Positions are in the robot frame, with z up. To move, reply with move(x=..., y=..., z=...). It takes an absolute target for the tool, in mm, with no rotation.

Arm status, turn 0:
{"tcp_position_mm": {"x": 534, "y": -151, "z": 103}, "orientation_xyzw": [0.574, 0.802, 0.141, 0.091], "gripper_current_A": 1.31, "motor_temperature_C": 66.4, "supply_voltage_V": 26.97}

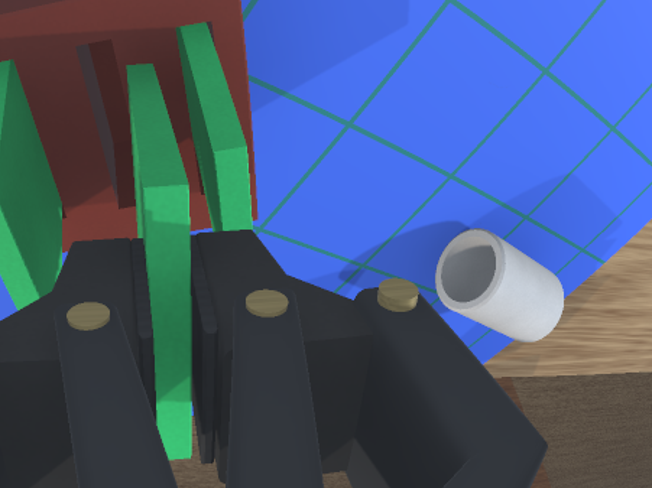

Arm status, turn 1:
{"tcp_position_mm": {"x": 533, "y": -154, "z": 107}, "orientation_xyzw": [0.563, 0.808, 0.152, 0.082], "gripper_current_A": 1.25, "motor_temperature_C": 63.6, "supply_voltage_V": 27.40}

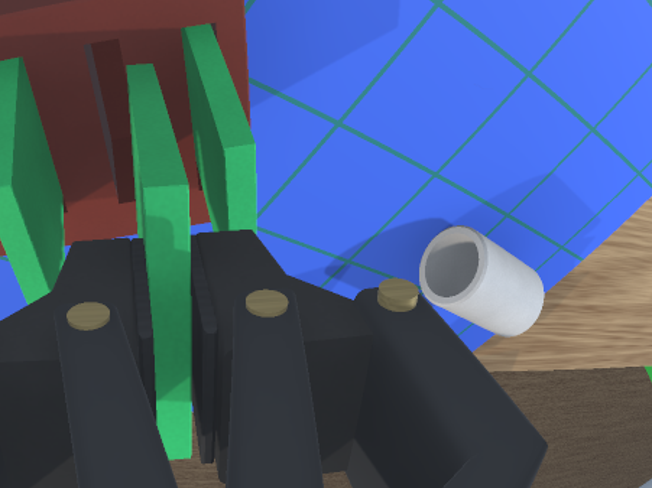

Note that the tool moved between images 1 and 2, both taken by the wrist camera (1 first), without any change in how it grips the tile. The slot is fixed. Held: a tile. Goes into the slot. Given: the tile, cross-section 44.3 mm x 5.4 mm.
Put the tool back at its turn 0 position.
move(x=534, y=-151, z=103)

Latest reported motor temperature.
63.6 C

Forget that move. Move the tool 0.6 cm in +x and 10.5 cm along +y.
move(x=539, y=-49, z=107)
